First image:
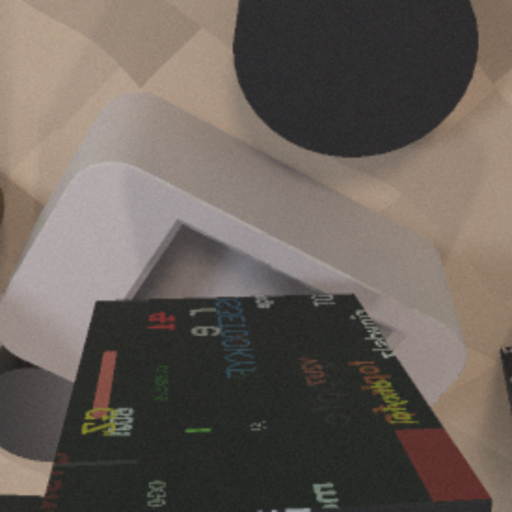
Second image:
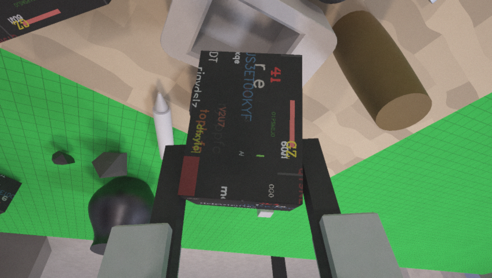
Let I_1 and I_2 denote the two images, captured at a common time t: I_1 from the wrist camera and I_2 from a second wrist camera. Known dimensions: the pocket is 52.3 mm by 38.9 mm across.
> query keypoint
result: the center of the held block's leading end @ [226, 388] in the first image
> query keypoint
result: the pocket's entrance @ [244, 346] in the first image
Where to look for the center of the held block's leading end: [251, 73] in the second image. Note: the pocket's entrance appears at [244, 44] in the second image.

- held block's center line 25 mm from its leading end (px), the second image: [248, 114]
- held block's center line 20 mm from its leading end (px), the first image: [234, 440]
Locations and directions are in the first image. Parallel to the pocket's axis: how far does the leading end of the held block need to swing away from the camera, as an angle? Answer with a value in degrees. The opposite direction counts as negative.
-21
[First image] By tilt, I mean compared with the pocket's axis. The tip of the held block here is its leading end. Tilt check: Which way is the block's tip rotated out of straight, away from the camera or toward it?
The tip is rotated 21° away from the camera.
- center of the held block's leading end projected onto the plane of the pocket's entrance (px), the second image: [249, 54]
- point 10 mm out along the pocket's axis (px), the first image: [242, 380]
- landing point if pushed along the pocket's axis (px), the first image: [231, 321]
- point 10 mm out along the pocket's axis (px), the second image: [245, 53]
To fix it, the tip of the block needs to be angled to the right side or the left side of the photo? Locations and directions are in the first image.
It needs to be angled to the right side.
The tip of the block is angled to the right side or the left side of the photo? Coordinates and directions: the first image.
It is angled to the left side.
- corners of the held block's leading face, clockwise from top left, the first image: [95, 299], [353, 292], [352, 474], [96, 486]
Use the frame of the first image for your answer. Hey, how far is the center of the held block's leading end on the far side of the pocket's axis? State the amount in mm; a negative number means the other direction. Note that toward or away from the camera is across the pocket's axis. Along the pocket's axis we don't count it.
-6.6
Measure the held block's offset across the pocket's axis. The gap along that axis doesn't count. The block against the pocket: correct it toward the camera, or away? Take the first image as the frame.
away
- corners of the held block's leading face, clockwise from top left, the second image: [201, 50], [302, 54], [291, 91], [211, 87]
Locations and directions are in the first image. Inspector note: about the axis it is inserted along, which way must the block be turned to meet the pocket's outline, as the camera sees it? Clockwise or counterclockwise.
clockwise
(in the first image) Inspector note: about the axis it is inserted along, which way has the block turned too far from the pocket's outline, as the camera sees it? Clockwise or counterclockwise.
counterclockwise
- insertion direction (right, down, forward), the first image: [0.03, -0.39, 0.92]
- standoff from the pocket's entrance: 19.1 mm
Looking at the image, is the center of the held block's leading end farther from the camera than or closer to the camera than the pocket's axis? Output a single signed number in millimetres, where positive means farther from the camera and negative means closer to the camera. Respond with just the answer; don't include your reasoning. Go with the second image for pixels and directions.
6.9
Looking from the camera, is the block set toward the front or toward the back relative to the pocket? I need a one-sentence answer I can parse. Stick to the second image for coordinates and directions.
It is set toward the back.
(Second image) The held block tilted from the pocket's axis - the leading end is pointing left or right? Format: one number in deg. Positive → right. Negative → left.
8
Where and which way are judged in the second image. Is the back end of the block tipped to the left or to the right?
left
